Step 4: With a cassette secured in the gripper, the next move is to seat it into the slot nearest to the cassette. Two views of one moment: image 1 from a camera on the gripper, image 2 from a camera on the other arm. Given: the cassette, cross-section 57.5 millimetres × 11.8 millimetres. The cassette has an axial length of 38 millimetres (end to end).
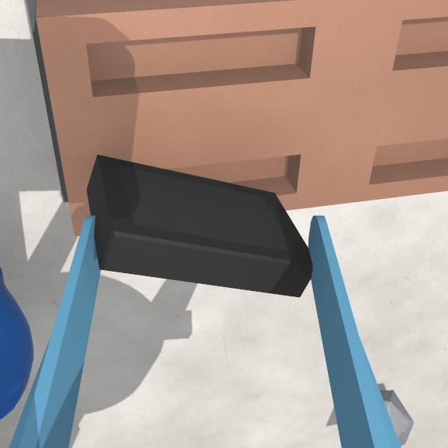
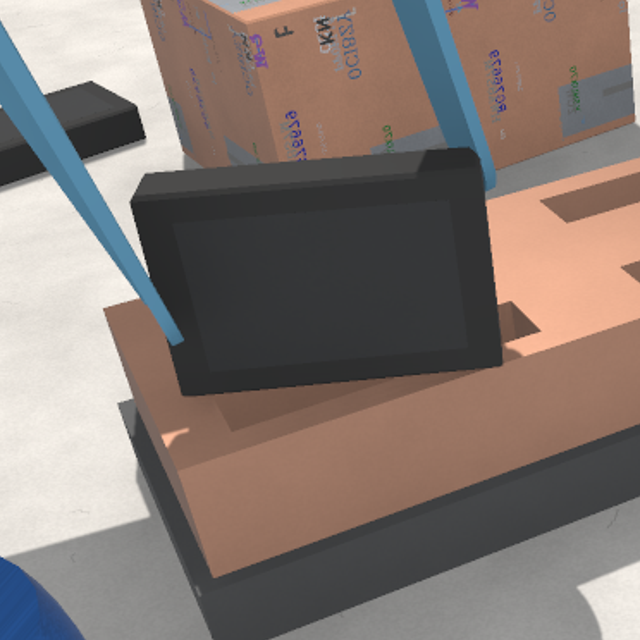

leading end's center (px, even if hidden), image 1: (184, 189)
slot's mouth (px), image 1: (204, 184)
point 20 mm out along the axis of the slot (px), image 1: (218, 224)
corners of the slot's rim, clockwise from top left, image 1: (102, 175), (301, 154), (296, 193), (108, 215)
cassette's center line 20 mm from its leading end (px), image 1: (199, 227)
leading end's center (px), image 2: (346, 368)
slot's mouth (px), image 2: (380, 362)
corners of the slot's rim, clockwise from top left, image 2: (211, 394), (510, 300), (541, 331), (231, 431)
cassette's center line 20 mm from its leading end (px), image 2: (328, 269)
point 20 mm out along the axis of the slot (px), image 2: (360, 266)
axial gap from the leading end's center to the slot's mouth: 1 mm
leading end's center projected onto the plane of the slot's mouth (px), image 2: (348, 373)
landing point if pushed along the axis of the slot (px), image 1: (183, 187)
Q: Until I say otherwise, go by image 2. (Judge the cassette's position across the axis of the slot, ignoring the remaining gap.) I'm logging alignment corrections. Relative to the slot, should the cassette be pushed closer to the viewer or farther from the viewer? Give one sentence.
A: It should be pushed farther from the viewer.
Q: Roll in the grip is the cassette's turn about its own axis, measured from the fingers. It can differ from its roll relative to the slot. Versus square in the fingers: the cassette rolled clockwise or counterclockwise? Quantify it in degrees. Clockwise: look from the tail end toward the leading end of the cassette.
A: 21 degrees clockwise
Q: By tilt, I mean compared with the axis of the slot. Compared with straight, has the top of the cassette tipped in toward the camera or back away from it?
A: It has tipped 2 degrees back away from the camera.
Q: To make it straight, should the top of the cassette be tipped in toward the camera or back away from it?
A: It should be tipped 2 degrees in toward the camera.
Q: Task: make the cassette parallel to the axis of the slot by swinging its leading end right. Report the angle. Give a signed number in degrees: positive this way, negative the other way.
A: 2
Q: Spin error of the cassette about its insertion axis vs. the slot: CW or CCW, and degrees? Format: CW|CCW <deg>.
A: CW 22
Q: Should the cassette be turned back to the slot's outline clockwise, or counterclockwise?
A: counterclockwise
